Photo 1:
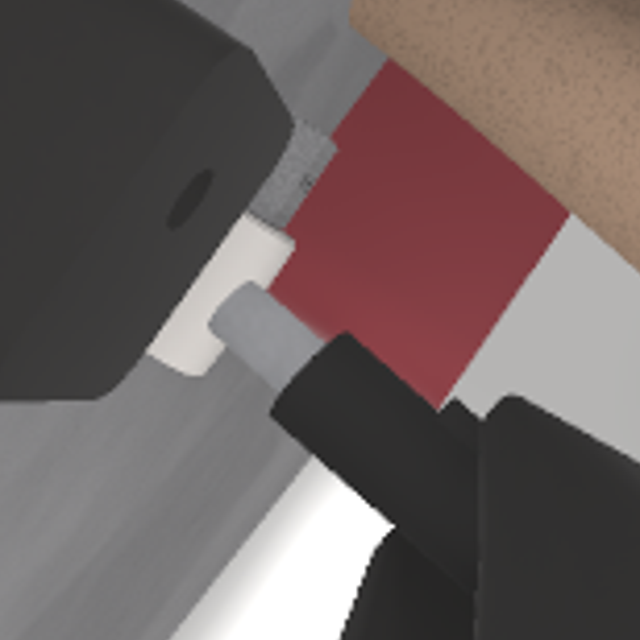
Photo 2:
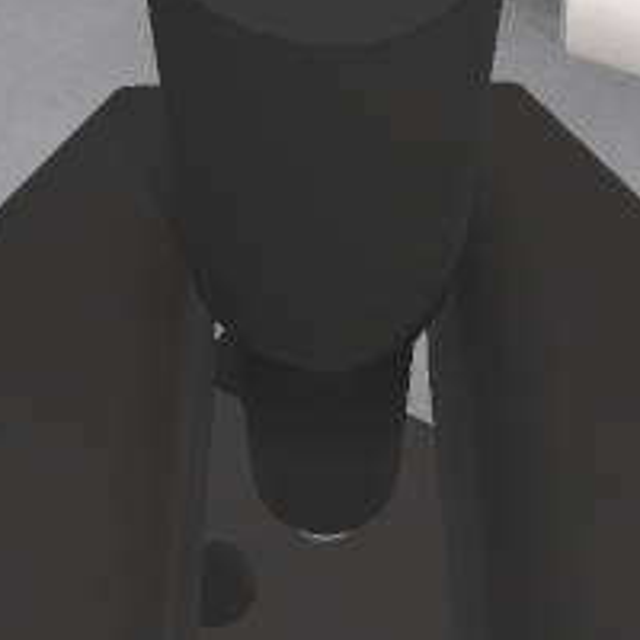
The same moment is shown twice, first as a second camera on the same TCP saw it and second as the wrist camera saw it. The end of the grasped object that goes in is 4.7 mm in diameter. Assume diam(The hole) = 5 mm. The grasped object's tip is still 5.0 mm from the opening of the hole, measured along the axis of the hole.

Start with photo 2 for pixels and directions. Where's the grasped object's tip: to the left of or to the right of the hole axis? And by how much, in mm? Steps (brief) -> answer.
Tip at (325,499), hole at (214,583)
Gap along the axis ≈ 5.0 mm
Pushed straight in, it lands at (331,535)
Its miss has a component of 124.7 px right
Scale that way ≈ 17.31 px/mm
Offset = 124.7 / 17.31 = 7.2 mm
Final answer: Right, 7.2 mm
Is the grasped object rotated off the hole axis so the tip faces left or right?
Left
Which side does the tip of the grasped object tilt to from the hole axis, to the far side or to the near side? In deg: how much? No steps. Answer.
Far side, 9 deg
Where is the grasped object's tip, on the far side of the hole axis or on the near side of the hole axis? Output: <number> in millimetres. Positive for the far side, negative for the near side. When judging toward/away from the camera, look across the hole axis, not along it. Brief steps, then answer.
Photo 2: tip at (325,499), hole at (214,583)
Photo 1: tip at (231,305), hole at (190,199)
Let g be the gap along the axis, d the offset away from photo 2's camera, and s the offset to the right in photo 2
s ≈ 7.2 mm
In photo 2 it looks 2.2 mm out along the axis: 0.39 g + 0.92 d - 0.08 s = 2.2
In photo 1 it looks 6.3 mm out along the axis: 0.97 g + 0.19 d + 0.18 s = 6.3
Solving: g = 5.0 mm, d = 0.9 mm
Final answer: 0.9
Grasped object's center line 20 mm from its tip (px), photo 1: (444,493)
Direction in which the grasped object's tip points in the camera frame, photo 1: [-0.75, -0.66, 0.06]
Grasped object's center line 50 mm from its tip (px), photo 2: (325,70)
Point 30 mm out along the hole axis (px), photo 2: (136,328)
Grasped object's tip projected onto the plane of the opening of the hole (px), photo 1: (171,265)
